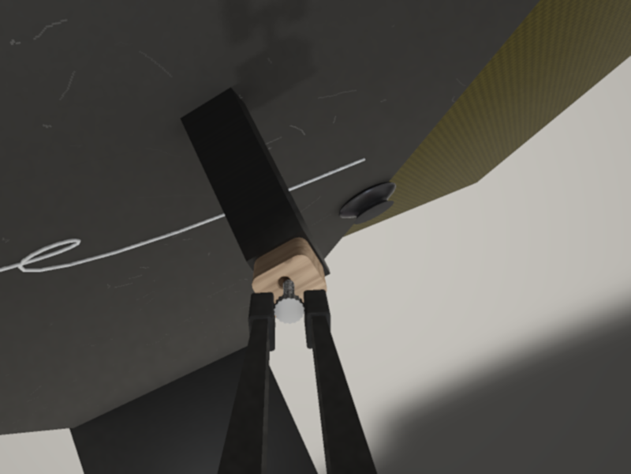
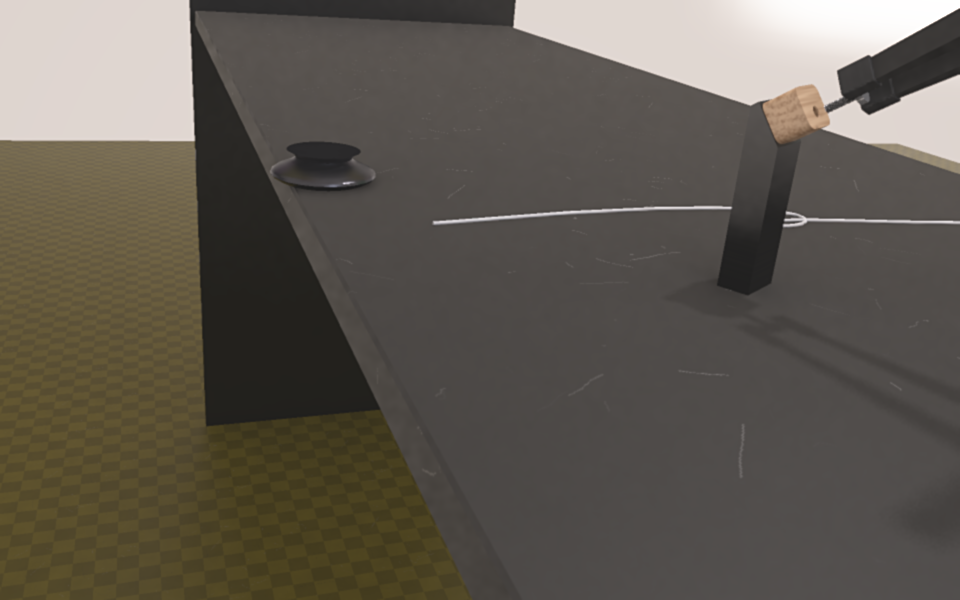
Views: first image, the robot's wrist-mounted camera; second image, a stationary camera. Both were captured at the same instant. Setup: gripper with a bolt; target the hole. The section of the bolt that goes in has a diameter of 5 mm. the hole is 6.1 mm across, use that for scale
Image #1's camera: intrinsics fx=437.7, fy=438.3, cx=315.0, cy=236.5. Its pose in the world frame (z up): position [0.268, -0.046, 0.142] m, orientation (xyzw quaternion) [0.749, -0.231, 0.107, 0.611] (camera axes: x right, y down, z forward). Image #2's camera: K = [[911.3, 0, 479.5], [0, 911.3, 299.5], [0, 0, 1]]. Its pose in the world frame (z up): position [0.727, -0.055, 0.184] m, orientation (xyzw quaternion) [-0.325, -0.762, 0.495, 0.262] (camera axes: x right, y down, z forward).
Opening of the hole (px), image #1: (284, 282)
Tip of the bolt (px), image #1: (288, 284)
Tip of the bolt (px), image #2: (826, 109)
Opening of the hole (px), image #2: (816, 111)
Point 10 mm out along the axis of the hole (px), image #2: (833, 103)
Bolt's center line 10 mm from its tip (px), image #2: (843, 101)
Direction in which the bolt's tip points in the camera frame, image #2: [-0.67, 0.30, 0.68]
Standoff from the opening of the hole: 6.5 mm
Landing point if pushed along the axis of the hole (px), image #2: (815, 114)
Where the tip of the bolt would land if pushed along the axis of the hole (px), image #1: (288, 277)
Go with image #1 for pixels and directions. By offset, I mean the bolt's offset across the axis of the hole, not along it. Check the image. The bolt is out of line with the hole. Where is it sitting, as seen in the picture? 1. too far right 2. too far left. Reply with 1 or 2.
1
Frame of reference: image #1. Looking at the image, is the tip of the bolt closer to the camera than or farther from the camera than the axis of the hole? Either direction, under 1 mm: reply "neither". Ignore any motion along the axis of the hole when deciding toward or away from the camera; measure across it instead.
Closer
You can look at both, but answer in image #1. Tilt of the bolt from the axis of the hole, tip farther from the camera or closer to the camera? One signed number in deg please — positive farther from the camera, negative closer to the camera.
-1
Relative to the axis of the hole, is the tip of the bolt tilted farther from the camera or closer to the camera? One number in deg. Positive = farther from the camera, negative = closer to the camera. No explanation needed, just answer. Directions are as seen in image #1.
-1
